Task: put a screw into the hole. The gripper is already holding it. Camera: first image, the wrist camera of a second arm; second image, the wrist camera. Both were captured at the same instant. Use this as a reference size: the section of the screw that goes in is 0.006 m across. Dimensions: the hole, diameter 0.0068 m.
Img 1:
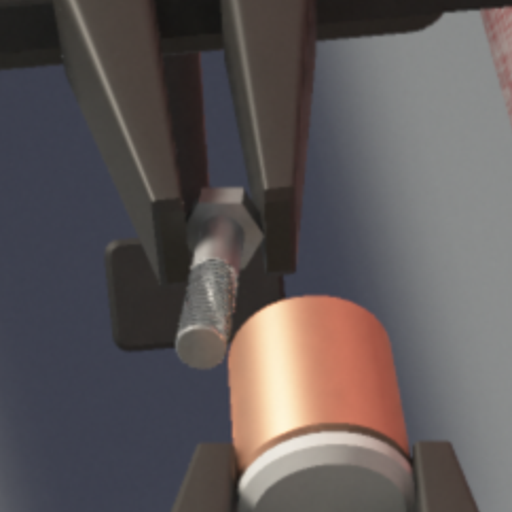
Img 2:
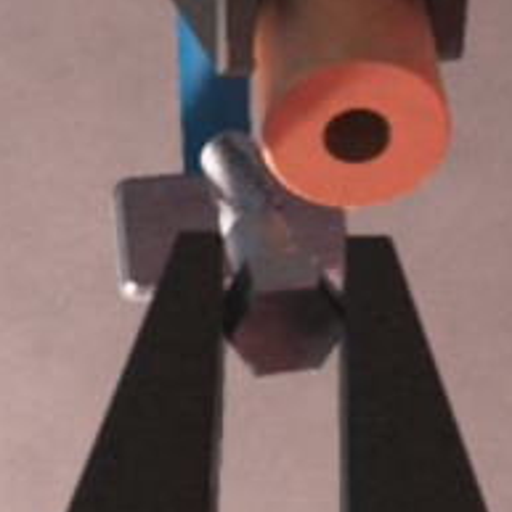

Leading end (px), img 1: (201, 348)
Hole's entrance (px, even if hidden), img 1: (309, 356)
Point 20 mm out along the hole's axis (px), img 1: (296, 246)
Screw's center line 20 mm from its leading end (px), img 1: (217, 261)
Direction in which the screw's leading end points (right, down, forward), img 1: [-0.02, 0.58, -0.81]
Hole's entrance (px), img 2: (357, 136)
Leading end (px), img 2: (231, 156)
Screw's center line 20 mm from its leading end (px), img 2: (265, 261)
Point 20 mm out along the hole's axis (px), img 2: (377, 271)
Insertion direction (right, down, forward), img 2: [-0.08, -0.65, 0.76]
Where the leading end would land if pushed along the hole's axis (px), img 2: (231, 152)
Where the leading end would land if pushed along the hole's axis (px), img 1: (201, 352)

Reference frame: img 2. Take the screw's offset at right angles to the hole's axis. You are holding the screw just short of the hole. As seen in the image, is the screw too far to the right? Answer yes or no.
No

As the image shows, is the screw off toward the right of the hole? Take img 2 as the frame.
No

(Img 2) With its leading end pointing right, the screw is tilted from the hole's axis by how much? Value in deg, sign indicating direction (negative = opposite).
-8

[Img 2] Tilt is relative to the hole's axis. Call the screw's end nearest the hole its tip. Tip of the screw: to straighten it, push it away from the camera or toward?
Toward

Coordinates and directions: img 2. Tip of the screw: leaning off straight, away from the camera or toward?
Away

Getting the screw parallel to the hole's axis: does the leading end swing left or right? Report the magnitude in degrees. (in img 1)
6° right
